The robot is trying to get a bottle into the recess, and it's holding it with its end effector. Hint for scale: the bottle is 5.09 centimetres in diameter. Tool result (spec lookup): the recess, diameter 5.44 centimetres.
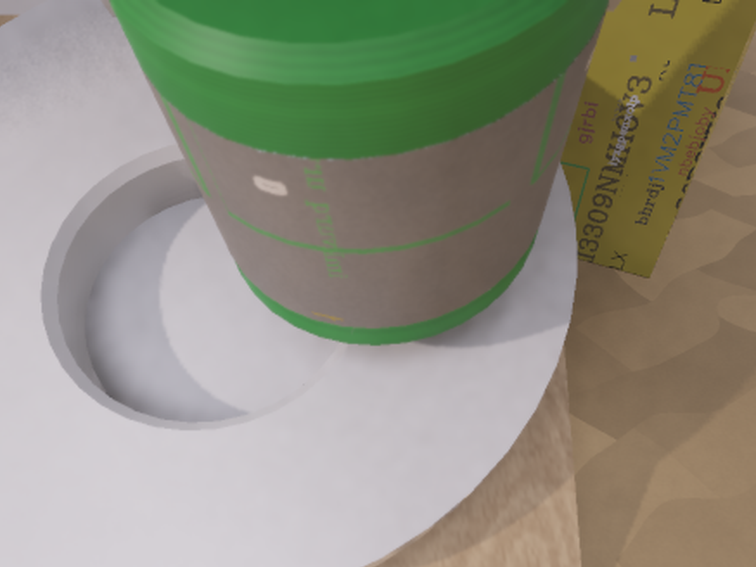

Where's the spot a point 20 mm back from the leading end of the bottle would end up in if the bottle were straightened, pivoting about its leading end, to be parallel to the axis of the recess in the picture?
(385, 122)

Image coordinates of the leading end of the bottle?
(380, 212)

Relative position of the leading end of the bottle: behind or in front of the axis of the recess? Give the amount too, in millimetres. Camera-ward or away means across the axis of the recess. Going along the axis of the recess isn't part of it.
0 mm

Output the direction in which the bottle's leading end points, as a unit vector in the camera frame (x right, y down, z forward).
[0.11, 0.34, 0.94]

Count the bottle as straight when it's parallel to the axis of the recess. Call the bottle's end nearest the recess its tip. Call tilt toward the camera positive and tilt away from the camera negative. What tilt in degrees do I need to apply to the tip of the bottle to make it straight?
-3°

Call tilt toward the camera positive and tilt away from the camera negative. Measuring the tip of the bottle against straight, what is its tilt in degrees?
+3°

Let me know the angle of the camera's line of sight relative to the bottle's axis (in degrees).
37

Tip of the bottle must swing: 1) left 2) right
1

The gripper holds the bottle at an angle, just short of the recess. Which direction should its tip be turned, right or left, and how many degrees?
Left, 4 degrees

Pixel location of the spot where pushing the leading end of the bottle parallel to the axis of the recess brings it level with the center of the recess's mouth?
(378, 240)

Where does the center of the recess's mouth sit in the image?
(204, 272)

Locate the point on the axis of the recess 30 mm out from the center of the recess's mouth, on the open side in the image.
(151, 154)
